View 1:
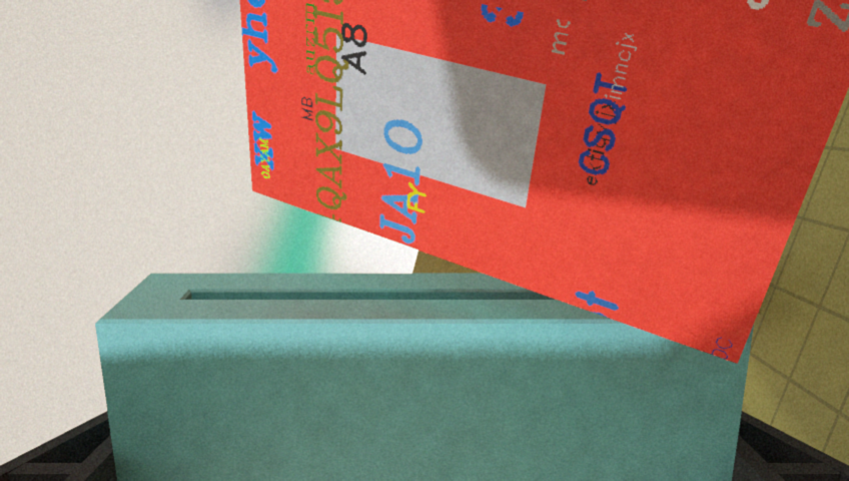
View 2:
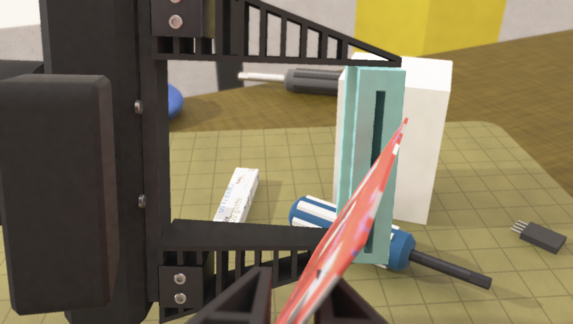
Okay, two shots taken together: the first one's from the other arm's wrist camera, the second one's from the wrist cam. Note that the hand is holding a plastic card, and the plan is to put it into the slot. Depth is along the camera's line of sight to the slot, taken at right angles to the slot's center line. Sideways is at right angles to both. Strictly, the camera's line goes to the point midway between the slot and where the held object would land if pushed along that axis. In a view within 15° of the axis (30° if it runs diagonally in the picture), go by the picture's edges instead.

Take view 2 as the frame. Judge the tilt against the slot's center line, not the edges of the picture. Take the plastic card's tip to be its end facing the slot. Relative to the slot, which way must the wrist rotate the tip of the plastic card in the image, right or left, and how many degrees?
Left, 15 degrees
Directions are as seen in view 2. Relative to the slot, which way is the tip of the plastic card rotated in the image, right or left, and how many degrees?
Right, 15 degrees
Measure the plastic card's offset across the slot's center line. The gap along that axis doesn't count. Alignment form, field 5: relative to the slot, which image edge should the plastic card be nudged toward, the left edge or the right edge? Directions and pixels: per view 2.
Right edge
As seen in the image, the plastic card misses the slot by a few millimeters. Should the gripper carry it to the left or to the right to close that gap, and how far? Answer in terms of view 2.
To the right, 5.7 mm
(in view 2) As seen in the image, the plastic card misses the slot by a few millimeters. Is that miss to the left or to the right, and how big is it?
To the left, 5.7 mm
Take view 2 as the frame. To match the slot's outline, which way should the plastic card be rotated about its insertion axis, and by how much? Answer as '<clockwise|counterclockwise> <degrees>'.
counterclockwise 28
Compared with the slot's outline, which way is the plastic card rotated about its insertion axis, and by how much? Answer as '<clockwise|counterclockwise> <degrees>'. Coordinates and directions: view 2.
clockwise 28
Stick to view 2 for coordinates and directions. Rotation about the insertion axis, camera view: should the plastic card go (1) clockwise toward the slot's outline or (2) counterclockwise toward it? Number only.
2
